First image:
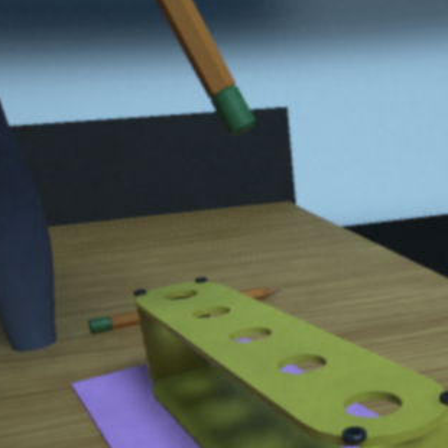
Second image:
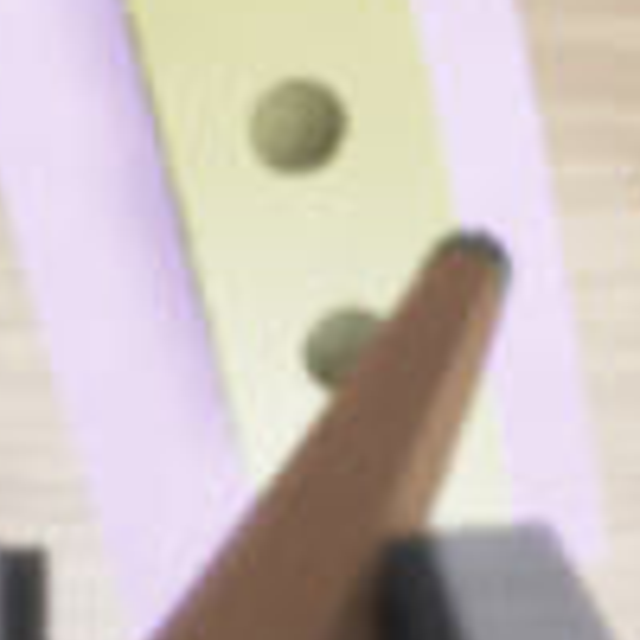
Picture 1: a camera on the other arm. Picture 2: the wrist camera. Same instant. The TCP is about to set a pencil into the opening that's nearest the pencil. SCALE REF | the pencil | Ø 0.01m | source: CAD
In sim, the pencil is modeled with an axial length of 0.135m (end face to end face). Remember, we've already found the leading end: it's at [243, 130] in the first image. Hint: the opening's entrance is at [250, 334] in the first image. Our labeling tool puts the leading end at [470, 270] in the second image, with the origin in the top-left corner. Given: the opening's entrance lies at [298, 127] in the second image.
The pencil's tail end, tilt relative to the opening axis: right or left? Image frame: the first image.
Left
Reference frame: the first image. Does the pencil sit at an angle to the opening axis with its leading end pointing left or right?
Right
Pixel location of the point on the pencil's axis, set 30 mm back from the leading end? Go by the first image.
[195, 41]
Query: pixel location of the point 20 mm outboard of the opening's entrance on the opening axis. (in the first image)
[243, 280]
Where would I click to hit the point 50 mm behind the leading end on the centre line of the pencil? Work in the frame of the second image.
[414, 380]
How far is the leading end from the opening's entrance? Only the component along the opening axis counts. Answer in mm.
70.0 mm
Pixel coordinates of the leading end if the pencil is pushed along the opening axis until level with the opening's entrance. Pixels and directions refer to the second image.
[336, 124]
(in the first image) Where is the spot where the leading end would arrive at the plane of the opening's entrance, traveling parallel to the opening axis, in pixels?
[266, 331]
